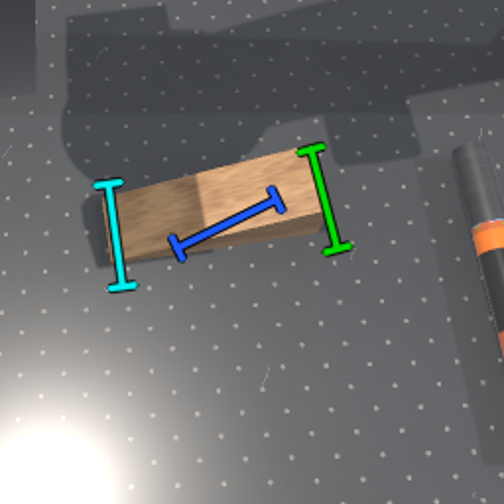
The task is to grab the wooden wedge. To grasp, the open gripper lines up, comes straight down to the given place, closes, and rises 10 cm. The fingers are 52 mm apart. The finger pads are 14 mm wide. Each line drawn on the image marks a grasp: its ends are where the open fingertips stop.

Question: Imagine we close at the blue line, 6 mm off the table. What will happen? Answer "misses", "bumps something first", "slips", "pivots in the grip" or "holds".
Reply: bumps something first
